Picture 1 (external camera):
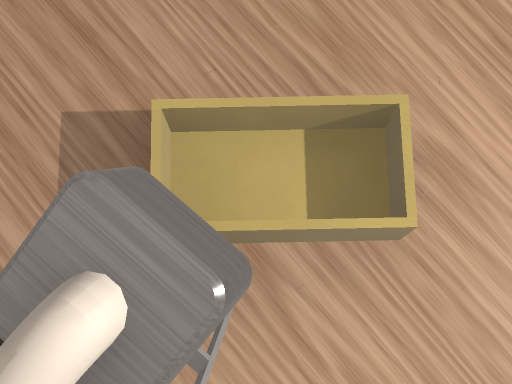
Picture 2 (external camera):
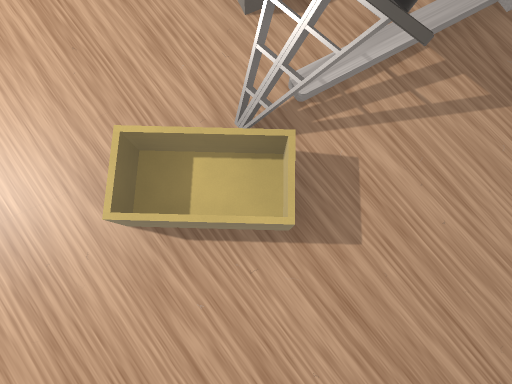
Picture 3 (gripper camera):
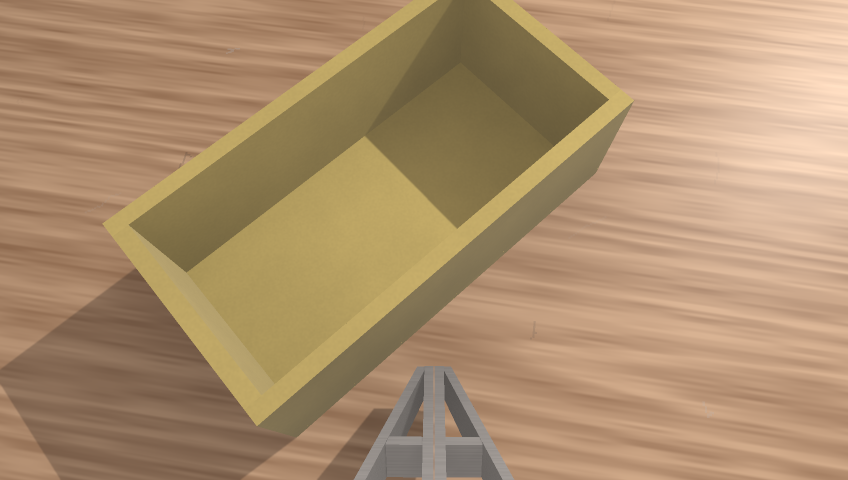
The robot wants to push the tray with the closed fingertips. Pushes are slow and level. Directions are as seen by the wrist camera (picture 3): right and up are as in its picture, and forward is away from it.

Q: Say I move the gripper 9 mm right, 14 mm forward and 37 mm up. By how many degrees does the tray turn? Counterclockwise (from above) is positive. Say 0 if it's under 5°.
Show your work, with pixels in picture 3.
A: The push goes from [434, 380] to [467, 226].
In picture 3, it goes mostly up.
The center of mass is at [384, 201]. Projected to the push's height, it's at [386, 210].
The push's line passes right of the center of mass.
Pushing up, right of the center of mass, turns it counterclockwise.
Answer: 15

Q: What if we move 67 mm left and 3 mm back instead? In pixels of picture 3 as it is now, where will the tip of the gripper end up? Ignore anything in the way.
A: [145, 383]

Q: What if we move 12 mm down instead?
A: [434, 429]

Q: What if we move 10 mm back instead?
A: [434, 390]
